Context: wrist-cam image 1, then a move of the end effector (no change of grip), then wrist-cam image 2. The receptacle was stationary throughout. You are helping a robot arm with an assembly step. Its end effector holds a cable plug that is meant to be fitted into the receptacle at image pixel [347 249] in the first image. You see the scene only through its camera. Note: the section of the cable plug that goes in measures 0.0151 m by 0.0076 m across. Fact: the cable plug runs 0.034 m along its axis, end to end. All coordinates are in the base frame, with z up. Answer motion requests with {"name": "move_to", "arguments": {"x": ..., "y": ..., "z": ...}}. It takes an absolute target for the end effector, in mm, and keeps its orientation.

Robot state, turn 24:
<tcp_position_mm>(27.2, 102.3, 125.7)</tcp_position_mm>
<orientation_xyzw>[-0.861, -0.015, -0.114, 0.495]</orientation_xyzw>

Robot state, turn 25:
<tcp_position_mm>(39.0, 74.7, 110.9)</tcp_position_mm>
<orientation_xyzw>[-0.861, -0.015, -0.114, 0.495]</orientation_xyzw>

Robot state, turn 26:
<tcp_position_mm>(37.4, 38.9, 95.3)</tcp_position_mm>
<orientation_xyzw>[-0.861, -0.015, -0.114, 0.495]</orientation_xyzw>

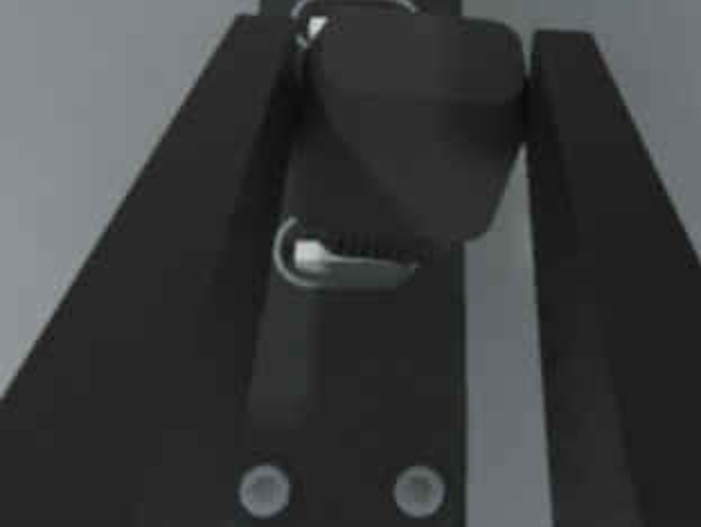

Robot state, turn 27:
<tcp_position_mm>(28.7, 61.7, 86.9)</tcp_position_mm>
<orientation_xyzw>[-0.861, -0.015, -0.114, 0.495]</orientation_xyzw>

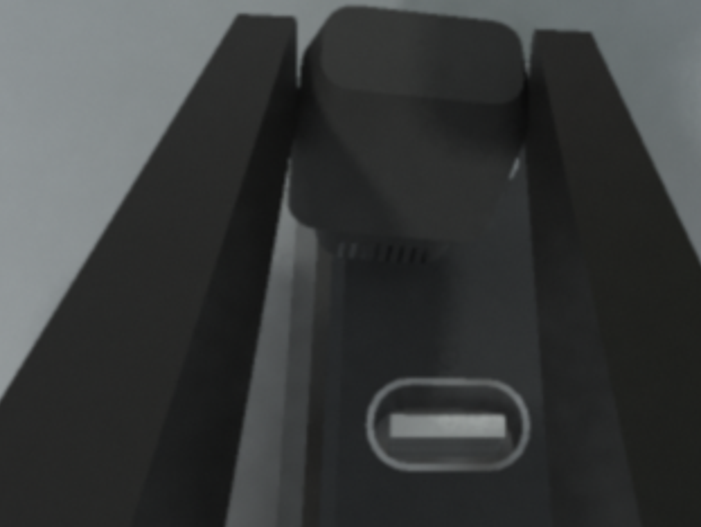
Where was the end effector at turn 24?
(27.2, 102.3, 125.7)
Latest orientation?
[-0.861, -0.015, -0.114, 0.495]
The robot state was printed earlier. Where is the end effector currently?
(28.7, 61.7, 86.9)
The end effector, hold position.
{"name": "move_to", "arguments": {"x": 28.7, "y": 61.7, "z": 86.9}}
